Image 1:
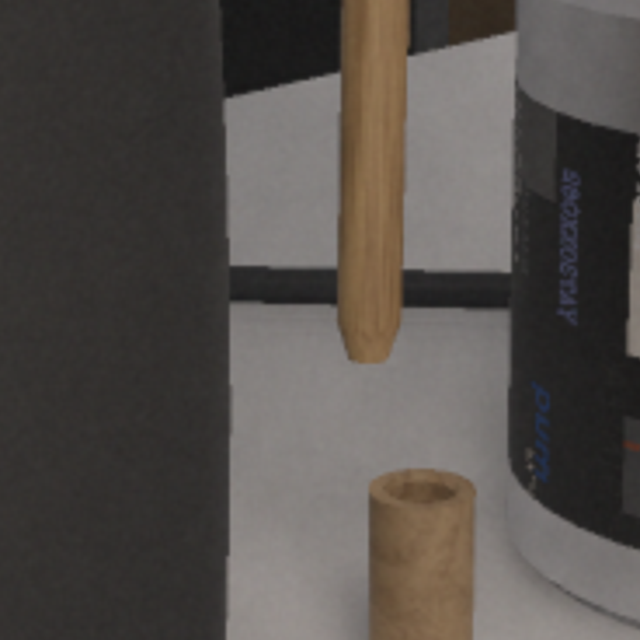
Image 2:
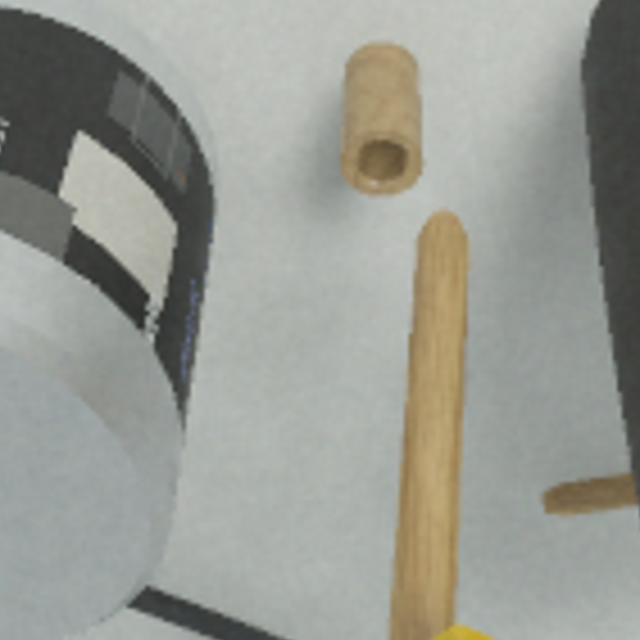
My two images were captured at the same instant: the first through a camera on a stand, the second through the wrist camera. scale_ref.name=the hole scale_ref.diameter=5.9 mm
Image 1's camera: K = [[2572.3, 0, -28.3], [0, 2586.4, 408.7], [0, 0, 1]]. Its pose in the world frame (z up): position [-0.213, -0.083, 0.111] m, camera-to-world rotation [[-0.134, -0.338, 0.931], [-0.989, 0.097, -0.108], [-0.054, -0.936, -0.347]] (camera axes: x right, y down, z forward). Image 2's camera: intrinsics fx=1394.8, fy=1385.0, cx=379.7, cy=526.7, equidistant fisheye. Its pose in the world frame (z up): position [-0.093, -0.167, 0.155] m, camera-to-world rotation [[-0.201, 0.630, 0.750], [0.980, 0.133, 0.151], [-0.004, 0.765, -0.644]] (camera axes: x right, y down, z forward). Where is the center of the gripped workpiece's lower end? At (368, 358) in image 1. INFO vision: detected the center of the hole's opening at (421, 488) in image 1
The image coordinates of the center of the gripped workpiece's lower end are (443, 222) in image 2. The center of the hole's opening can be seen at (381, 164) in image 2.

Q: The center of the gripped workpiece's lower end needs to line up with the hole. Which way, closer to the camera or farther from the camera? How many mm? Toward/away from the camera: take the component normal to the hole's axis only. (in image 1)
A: Farther, 5.3 mm

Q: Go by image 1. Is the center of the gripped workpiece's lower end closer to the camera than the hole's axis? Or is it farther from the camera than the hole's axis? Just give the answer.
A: Closer

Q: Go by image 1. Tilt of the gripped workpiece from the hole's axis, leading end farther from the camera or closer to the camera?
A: Closer

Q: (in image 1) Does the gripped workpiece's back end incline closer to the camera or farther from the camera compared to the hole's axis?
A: Farther

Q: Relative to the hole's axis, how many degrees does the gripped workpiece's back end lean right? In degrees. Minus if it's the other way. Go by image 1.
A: 1
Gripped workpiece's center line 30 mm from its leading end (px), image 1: (375, 13)
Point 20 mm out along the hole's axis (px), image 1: (423, 278)
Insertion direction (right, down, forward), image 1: [0.05, 0.94, 0.35]
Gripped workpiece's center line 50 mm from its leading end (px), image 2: (422, 615)
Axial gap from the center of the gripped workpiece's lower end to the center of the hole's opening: 14.4 mm
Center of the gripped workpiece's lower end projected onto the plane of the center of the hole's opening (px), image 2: (440, 147)
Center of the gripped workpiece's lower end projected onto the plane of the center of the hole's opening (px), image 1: (368, 510)

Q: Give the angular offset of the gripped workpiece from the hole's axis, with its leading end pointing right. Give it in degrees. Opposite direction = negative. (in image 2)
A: 4

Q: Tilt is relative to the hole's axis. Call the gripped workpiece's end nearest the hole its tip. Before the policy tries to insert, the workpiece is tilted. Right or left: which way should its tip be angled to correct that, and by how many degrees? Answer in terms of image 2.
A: Left, 4 degrees
